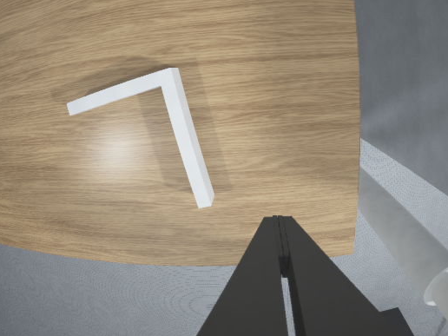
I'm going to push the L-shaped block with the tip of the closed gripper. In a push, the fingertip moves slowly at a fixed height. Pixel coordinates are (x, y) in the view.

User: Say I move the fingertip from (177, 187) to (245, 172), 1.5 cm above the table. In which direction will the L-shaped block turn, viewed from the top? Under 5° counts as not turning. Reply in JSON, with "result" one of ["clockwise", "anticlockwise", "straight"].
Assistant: {"result": "anticlockwise"}
